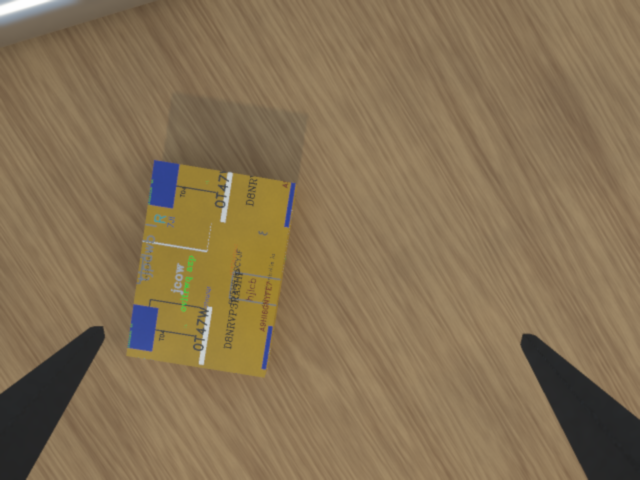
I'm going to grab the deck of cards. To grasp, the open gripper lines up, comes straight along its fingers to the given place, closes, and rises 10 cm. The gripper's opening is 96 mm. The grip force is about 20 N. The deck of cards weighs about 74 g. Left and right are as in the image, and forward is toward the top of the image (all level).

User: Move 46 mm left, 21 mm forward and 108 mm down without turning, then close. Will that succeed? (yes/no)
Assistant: yes

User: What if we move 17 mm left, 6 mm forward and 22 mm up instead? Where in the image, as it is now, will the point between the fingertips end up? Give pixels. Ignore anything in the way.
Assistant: [221, 334]
